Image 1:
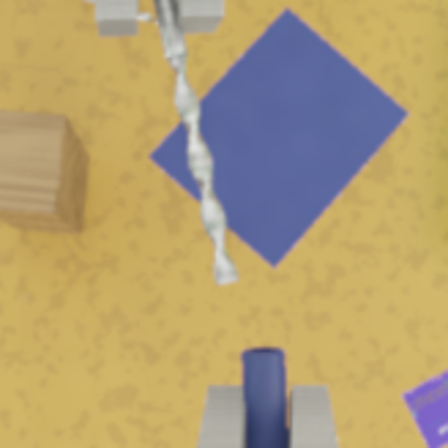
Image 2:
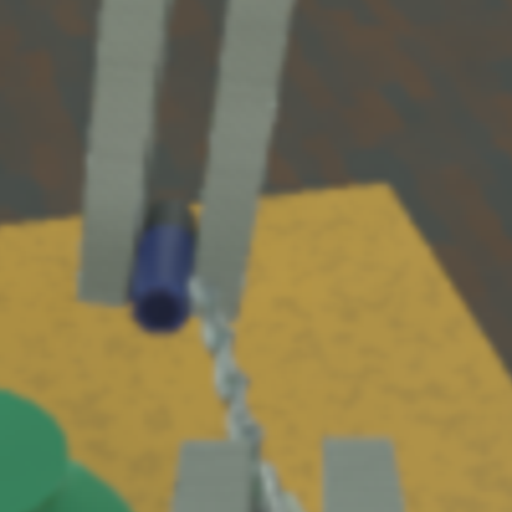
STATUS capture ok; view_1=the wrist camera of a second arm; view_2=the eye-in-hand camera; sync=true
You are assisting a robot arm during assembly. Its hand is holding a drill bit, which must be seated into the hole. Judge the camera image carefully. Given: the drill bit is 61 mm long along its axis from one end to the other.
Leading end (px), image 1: x=227, y=282
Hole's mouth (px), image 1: x=262, y=350
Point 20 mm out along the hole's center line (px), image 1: x=256, y=221
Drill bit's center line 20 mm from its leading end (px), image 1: x=197, y=147
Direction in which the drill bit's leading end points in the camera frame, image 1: [0.22, 0.97, -0.05]
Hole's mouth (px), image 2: x=160, y=310
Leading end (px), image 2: x=205, y=284
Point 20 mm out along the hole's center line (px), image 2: x=149, y=397
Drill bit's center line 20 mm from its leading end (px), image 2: x=234, y=391
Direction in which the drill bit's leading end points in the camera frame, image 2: [-0.16, -0.45, 0.88]
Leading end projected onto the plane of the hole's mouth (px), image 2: x=209, y=238
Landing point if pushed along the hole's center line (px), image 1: x=231, y=362

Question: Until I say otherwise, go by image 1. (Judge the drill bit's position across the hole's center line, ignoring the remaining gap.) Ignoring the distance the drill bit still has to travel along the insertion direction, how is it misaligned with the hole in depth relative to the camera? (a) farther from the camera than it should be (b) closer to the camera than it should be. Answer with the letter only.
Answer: b

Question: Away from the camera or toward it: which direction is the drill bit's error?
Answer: Toward the camera.

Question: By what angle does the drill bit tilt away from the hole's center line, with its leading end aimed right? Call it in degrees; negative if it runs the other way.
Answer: 10

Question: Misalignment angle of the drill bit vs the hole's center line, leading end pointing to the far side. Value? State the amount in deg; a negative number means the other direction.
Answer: -5

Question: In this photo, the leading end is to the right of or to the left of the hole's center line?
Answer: Left

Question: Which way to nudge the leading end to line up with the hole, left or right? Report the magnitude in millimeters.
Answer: 5 mm right

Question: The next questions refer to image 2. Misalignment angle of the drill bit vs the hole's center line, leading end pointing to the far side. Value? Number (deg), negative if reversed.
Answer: -4

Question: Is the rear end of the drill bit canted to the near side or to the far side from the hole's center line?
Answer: Far side
